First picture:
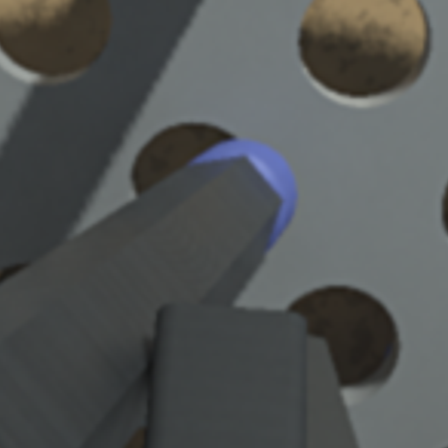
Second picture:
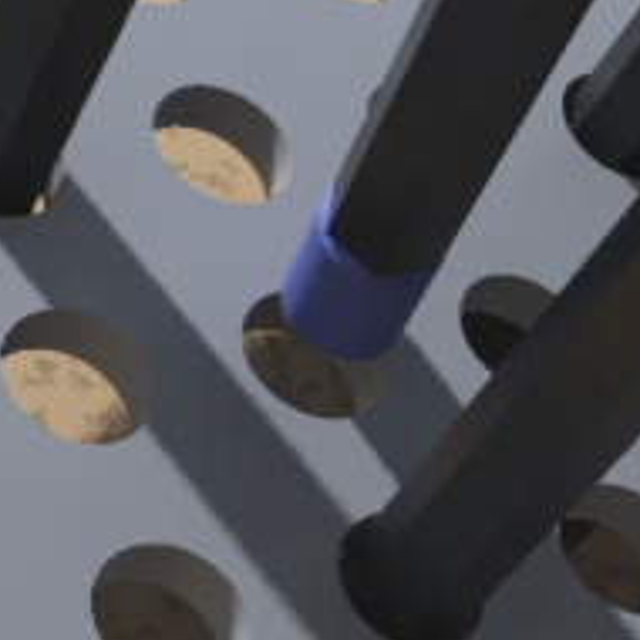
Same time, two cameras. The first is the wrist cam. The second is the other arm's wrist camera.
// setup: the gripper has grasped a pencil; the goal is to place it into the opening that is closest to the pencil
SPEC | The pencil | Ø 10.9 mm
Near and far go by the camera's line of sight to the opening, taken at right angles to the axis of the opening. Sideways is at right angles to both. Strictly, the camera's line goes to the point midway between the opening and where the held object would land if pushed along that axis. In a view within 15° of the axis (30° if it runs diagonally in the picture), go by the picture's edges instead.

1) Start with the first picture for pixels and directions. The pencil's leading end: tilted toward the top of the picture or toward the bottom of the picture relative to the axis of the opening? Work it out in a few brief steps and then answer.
Leading end at [243, 193]
50 mm back along its center line: [153, 278]
If it were straight, that would be at [249, 347]
The difference has a component of 66.0 px toward the top of the picture
At about 13.76 px/mm, that's 66.0 / 13.76 = 4.8 mm
Its back end leans asin(4.8 / 50) = 6° that way, so its leading end points toward the bottom of the picture
Answer: Down

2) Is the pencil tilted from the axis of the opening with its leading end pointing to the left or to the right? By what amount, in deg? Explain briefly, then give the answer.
Leading end at [243, 193]
50 mm back along its center line: [153, 278]
If it were straight, that would be at [249, 347]
The difference has a component of 97.0 px to the left
At about 14.33 px/mm, that's 97.0 / 14.33 = 6.8 mm
Its back end leans asin(6.8 / 50) = 8° that way, so its leading end points to the right
Answer: 8 deg right

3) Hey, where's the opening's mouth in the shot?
[193, 186]

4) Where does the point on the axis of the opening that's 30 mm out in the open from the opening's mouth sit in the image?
[186, 263]

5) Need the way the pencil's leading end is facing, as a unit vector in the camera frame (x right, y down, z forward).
[0.16, -0.13, 0.98]

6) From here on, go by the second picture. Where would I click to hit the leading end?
[339, 311]

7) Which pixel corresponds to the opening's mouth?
[313, 353]

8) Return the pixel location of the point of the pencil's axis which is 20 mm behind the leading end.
[415, 168]

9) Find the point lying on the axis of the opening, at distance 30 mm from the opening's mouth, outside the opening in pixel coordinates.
[481, 114]

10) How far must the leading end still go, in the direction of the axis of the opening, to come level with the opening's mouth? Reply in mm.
0.9 mm

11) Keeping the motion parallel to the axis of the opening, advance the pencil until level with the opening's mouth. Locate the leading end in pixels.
[335, 317]

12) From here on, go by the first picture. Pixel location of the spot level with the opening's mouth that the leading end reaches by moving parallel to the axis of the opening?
[243, 191]
